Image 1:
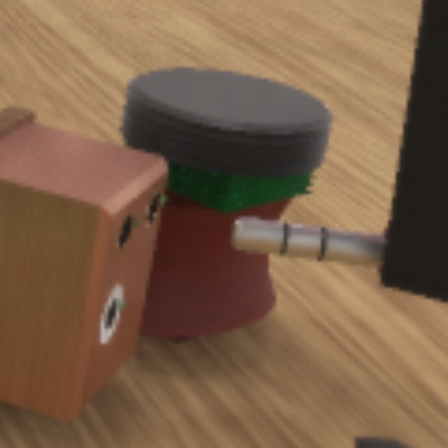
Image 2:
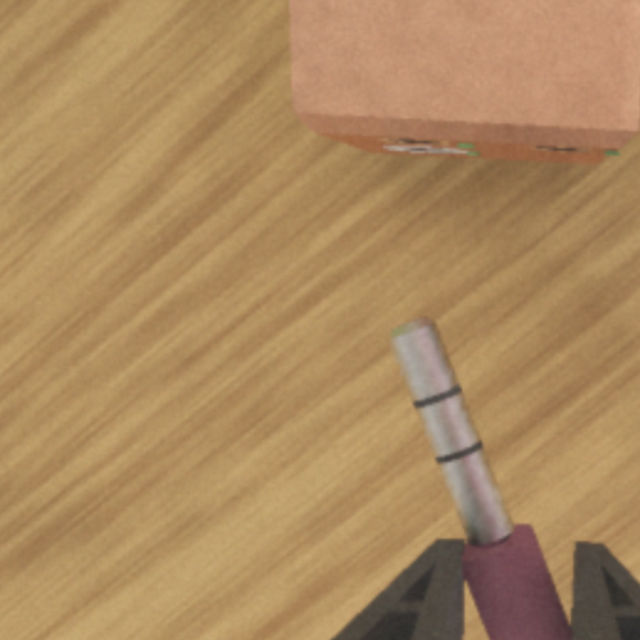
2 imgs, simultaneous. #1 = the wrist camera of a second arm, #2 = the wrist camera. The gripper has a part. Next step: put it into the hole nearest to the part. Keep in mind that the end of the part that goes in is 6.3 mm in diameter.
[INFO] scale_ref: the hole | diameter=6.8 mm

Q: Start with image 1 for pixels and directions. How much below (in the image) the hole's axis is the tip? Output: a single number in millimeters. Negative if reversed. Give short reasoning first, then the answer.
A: Tip at [234, 232], hole at [125, 231]
Gap along the axis ≈ 21.5 mm
Pushed straight in, it lands at [130, 204]
Its miss has a component of 27.0 px toward the top of the picture
Scale that way ≈ 5.1 px/mm
Offset = 27.0 / 5.1 = 5.3 mm
Answer: -5.3

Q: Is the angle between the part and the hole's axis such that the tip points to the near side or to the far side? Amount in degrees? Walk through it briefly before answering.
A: If it were straight, the part would be seen about 79° from end-on
It's seen about 99° from end-on
Its back end leans 99 - 79 = 20° to the far side, so its tip points to the near side
Answer: 20° to the near side

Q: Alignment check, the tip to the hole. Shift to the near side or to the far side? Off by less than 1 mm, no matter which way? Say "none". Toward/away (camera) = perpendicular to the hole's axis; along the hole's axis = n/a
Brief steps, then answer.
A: Image 1: tip at [234, 232], hole at [125, 231]
Image 2: tip at [408, 323], hole at [414, 141]
Let g be the gap along the axis, d the offset away from image 1's camera, and s the offset downward in image 1
s ≈ -5.3 mm
In image 1 it looks 20.2 mm out along the axis: 0.97 g + 0.26 d = 20.2
In image 2 it looks -0.8 mm across the axis (right is positive): 0.97 d - 0.24 s = -0.8
Solving: g = 21.4 mm, d = -2.1 mm
Answer: far side

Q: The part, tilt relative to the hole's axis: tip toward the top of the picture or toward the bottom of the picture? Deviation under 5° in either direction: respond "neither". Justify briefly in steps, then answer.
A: Tip at [234, 232]
20 mm back along its center line: [335, 245]
If it were straight, that would be at [334, 260]
The difference has a component of 14.4 px toward the top of the picture
At about 5.26 px/mm, that's 14.4 / 5.26 = 2.7 mm
Its back end leans asin(2.7 / 20) = 8° that way, so its tip points toward the bottom of the picture
Answer: down

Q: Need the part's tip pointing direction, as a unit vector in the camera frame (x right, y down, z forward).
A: [-0.99, -0.12, -0.09]

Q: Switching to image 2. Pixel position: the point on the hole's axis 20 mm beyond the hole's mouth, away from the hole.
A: [415, 306]

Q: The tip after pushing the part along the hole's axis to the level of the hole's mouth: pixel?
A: [408, 138]
